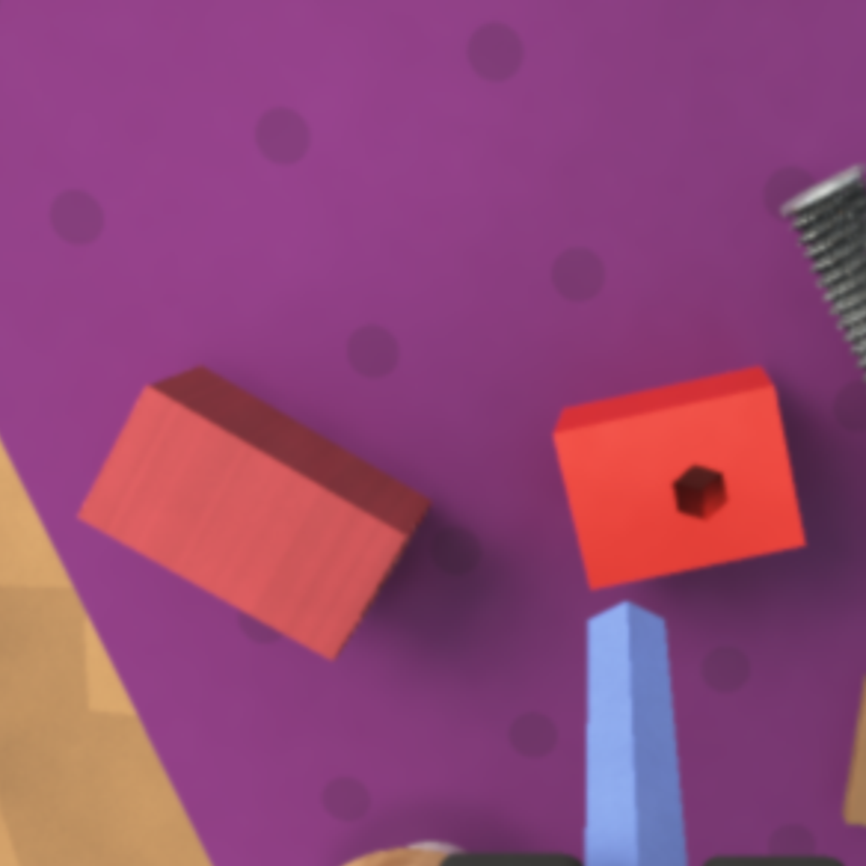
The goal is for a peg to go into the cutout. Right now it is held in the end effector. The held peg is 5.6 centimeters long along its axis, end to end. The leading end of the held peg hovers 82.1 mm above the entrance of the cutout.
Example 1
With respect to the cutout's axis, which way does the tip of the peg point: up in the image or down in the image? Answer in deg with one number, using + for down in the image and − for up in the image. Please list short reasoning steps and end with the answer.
Tip at (626, 638)
30 mm back along its center line: (634, 831)
If it were straight, that would be at (620, 768)
The difference has a component of 65.8 px down in the image
At about 11.65 px/mm, that's 65.8 / 11.65 = 5.6 mm
Its rear end leans asin(5.6 / 30) = 11° that way, so its tip points up in the image
Answer: -11

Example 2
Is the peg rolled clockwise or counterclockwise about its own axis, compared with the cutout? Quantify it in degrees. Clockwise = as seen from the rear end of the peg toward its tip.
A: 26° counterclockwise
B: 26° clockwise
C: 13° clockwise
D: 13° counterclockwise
C

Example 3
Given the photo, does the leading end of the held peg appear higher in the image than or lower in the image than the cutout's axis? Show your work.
Tip at (626, 638), cutout at (700, 492)
Gap along the axis ≈ 82.1 mm
Pushed straight in, it lands at (635, 469)
Its miss has a component of 23.3 px up in the image
Scale that way ≈ 6.0 px/mm
Offset = 23.3 / 6.0 = 3.9 mm
Answer: higher

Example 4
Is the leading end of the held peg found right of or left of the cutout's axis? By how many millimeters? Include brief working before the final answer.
Tip at (626, 638), cutout at (700, 492)
Gap along the axis ≈ 82.1 mm
Pushed straight in, it lands at (635, 469)
Its miss has a component of 65.0 px left
Scale that way ≈ 6.14 px/mm
Offset = 65.0 / 6.14 = 10.6 mm
Answer: 10.6 mm left

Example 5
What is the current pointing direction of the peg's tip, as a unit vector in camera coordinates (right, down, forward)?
[-0.03, -0.43, 0.90]

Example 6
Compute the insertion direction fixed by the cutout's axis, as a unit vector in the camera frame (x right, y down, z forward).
[0.01, -0.25, 0.97]
